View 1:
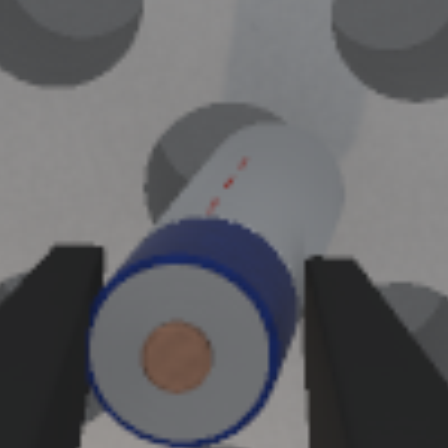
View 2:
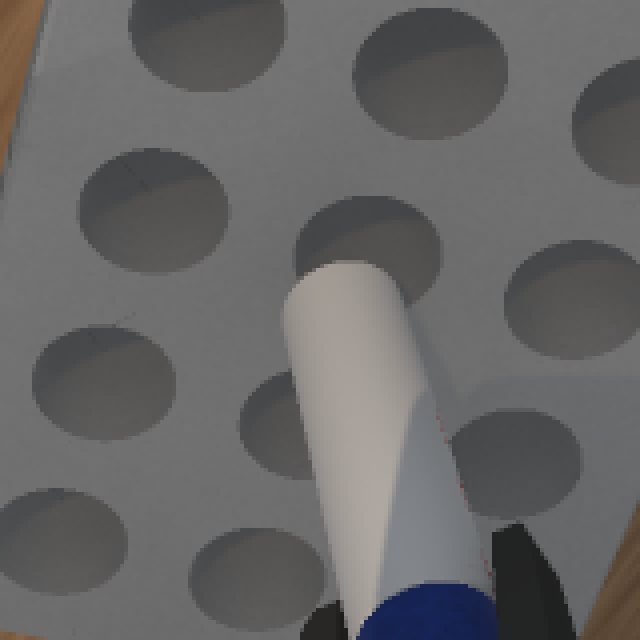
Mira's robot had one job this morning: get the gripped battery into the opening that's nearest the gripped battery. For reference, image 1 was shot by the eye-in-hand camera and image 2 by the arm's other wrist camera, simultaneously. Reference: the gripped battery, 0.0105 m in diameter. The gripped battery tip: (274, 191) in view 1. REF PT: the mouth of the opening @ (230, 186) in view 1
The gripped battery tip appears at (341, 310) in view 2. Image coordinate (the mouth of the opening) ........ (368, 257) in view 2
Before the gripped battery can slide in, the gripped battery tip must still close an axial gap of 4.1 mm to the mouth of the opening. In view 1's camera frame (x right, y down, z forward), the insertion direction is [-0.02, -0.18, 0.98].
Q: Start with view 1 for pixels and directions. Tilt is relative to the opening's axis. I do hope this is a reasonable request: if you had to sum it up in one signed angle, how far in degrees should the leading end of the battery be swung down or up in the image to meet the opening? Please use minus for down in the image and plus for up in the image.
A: +2°
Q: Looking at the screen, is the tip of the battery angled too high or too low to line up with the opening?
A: Too low
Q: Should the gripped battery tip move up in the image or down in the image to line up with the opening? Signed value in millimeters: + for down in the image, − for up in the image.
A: 1
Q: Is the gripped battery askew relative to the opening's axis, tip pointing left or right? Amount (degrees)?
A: Right, 8°
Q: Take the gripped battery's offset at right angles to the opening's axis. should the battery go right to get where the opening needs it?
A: no
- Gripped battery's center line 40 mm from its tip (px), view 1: (190, 333)
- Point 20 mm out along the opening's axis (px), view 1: (230, 253)
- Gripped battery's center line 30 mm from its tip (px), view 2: (416, 592)
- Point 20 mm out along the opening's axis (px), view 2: (383, 431)
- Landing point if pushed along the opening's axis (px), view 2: (339, 278)
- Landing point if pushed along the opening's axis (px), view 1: (273, 179)
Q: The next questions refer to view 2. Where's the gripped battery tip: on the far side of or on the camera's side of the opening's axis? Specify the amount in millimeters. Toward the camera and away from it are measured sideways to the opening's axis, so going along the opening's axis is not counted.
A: Far side, 2 mm
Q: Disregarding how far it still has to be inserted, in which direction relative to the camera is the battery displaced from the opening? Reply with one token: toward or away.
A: away
